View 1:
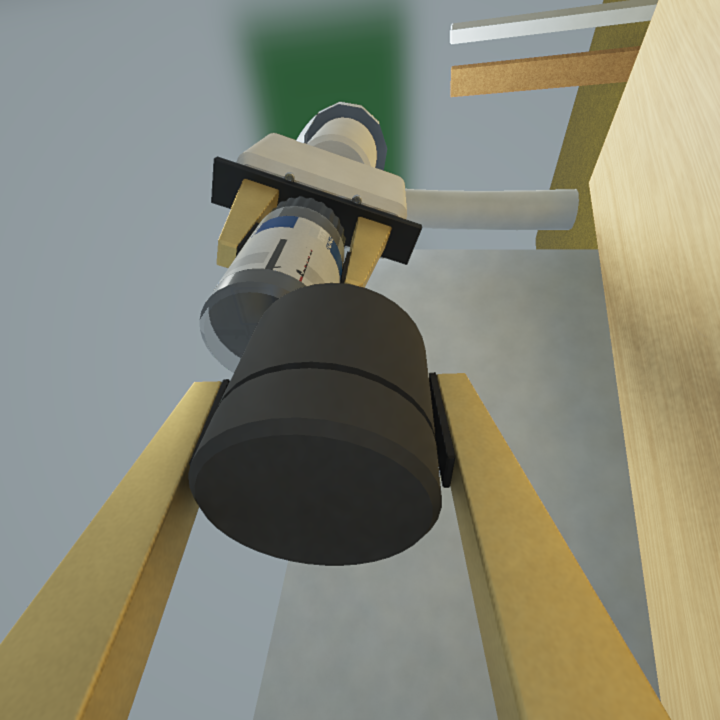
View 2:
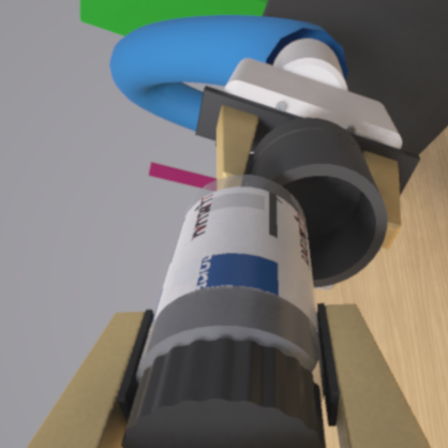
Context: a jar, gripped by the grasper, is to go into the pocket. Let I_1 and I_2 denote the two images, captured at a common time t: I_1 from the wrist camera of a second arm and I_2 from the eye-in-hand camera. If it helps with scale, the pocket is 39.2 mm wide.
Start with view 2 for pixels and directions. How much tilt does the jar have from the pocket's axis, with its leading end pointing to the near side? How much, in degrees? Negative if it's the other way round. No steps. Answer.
1
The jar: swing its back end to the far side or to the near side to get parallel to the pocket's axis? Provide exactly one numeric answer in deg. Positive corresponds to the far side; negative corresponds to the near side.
-1
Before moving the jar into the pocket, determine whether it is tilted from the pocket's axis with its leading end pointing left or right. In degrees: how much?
0 deg
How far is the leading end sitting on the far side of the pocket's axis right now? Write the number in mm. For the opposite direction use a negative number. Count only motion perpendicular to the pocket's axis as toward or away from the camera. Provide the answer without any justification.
-7
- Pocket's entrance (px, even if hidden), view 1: (338, 360)
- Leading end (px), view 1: (261, 342)
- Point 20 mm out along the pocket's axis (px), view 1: (345, 319)
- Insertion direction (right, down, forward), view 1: [-0.06, 0.63, -0.78]
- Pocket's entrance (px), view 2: (314, 232)
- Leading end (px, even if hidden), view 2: (245, 228)
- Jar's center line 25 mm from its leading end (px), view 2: (240, 279)
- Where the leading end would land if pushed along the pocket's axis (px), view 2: (246, 217)
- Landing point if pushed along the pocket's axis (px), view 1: (255, 357)
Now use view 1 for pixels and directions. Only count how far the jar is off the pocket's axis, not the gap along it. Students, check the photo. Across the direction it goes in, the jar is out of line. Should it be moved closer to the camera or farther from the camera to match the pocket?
Closer
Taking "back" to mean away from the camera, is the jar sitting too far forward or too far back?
too far back
